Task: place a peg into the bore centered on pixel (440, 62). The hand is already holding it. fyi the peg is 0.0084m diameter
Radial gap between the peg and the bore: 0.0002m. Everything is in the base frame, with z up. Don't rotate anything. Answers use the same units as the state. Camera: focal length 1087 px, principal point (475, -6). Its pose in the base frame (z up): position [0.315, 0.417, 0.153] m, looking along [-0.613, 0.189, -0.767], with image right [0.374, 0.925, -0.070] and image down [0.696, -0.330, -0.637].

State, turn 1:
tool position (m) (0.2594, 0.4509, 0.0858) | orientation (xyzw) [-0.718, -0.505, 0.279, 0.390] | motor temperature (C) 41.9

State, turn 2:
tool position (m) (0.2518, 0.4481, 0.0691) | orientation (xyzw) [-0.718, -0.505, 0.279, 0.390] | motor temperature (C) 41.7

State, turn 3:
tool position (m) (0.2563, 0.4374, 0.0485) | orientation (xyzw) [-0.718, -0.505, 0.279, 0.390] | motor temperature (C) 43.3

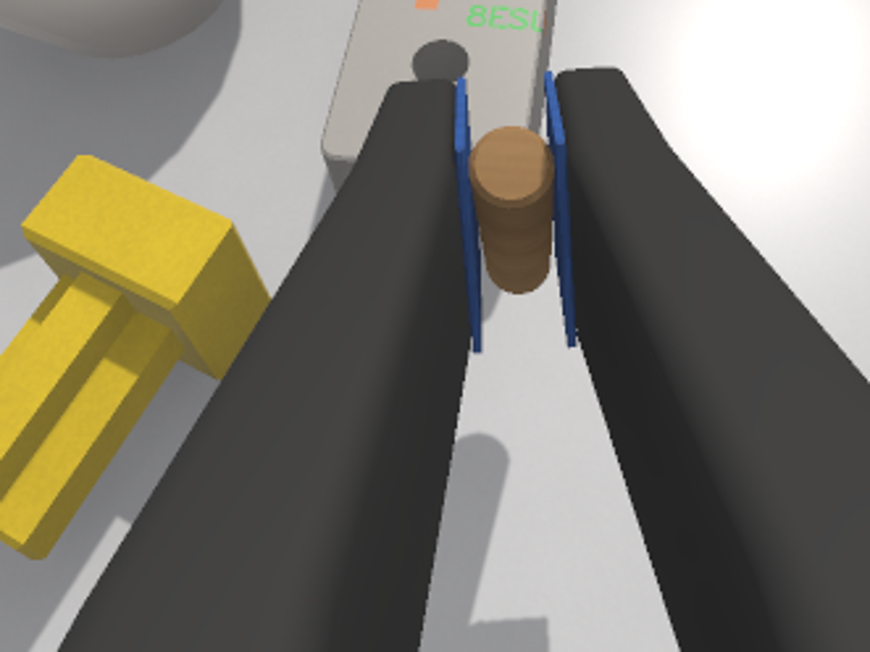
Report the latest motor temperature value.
43.3 C
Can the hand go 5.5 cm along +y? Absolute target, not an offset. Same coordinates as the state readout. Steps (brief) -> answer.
Now at (0.2563, 0.4374, 0.0485)
Move by (0.0000, 0.0550, 0.0000)
x: 0.2563 + 0.0000 = 0.2563
y: 0.4374 + 0.0550 = 0.4924
z: 0.0485 + 0.0000 = 0.0485
=> (0.2563, 0.4924, 0.0485)
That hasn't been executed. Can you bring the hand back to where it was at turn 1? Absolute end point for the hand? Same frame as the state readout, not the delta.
(0.2594, 0.4509, 0.0858)
